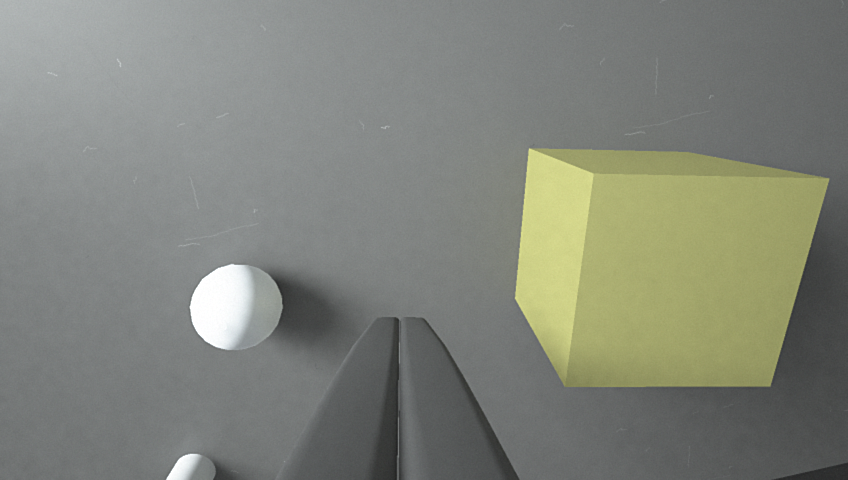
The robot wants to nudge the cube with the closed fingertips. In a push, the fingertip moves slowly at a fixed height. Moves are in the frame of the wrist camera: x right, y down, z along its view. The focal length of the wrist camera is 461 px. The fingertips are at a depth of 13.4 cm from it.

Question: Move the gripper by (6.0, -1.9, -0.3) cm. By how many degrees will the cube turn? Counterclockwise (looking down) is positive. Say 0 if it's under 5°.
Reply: -9

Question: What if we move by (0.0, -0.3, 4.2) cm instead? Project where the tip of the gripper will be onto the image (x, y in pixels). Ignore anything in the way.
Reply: (405, 297)
